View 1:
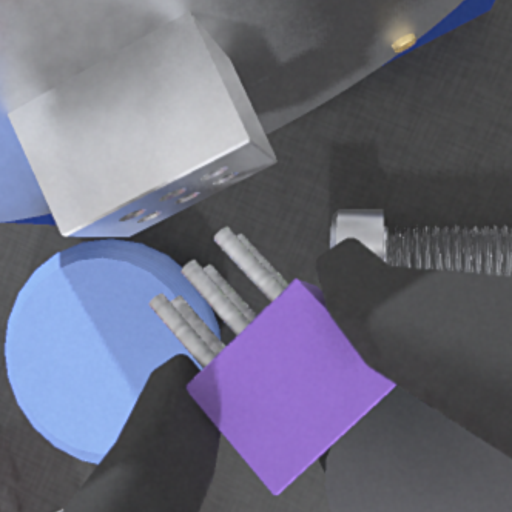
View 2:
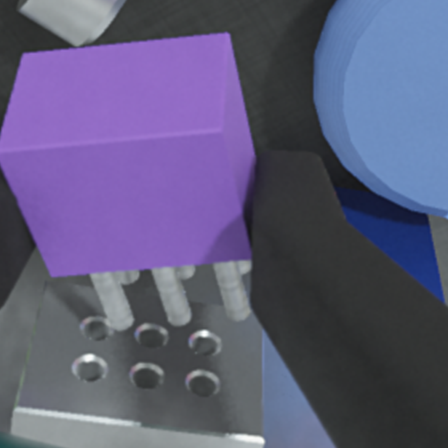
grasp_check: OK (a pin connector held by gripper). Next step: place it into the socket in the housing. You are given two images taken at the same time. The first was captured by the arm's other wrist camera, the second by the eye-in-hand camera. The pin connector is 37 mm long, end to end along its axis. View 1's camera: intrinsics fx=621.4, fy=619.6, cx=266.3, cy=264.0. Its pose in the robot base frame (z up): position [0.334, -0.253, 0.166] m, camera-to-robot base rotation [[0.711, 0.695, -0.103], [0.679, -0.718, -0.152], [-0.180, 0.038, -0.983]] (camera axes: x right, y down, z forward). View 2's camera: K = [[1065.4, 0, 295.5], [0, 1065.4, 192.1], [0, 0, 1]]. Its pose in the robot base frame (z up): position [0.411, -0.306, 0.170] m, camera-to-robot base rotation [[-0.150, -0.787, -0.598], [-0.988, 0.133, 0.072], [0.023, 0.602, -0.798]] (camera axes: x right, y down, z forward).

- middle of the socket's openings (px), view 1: (180, 196)
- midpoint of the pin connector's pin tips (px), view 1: (197, 269)
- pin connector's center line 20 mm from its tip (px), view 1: (272, 353)
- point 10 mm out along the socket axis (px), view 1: (203, 247)
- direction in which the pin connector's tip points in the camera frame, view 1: [-0.66, -0.71, 0.25]
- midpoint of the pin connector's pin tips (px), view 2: (181, 293)
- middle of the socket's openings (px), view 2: (149, 355)
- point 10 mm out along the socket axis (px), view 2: (159, 305)
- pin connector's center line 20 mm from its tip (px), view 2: (149, 193)
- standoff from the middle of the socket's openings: 12.9 mm
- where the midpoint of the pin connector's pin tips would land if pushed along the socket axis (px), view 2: (168, 357)
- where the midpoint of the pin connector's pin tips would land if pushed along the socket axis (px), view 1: (166, 203)
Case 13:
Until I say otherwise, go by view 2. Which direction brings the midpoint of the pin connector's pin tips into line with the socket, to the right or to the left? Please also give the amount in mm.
2.7 mm left
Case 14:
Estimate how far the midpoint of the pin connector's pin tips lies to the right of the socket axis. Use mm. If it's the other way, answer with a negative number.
2.7
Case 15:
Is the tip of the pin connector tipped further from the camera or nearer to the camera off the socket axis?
further
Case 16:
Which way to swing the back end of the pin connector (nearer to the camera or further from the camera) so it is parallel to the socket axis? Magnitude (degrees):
11 degrees further
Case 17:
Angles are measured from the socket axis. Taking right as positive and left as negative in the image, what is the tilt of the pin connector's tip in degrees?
19°
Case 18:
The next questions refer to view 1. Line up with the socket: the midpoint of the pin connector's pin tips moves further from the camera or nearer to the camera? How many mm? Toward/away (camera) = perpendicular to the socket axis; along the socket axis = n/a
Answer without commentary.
0.8 mm nearer
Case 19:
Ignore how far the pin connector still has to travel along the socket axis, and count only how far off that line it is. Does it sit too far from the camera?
Yes.
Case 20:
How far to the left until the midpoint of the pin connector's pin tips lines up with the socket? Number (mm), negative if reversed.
-2.6
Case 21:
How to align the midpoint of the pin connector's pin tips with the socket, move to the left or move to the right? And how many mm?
2.6 mm right
